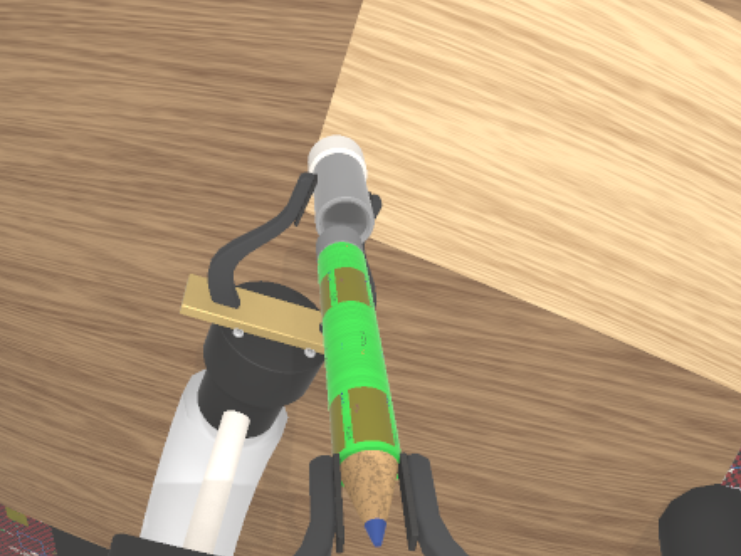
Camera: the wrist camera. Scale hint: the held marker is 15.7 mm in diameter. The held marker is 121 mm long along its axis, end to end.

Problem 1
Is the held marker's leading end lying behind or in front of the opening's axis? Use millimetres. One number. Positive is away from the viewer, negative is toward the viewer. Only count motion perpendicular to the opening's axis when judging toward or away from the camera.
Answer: 1
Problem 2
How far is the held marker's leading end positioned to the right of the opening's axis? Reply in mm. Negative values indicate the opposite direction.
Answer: -3
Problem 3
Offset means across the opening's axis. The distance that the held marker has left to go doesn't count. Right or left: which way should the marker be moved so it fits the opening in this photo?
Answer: right
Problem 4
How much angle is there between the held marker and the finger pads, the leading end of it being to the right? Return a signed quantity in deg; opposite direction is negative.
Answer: -1
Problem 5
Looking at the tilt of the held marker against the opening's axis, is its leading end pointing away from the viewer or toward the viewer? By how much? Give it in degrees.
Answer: Toward, 1°
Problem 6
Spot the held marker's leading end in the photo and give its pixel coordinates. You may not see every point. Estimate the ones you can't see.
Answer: x=338, y=244
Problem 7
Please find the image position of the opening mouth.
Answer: x=345, y=223
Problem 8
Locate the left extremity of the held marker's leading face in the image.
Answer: x=318, y=247
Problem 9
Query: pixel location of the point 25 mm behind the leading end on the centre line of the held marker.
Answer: x=344, y=284
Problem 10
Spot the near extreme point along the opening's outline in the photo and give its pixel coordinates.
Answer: x=342, y=203
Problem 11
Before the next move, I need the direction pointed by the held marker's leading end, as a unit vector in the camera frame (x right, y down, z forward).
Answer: [-0.02, -0.54, 0.84]
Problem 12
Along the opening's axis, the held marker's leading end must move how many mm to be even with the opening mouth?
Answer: 13 mm
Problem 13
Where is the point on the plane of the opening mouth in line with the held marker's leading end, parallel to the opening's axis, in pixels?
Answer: x=336, y=226
